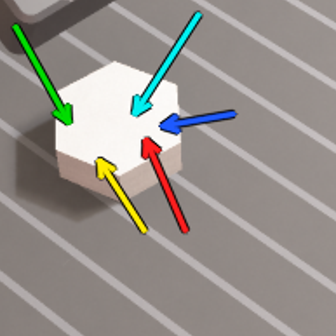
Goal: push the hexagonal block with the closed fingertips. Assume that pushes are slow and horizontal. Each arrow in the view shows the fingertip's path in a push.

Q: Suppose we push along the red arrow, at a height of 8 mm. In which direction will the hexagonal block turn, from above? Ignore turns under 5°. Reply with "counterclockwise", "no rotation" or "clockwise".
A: counterclockwise
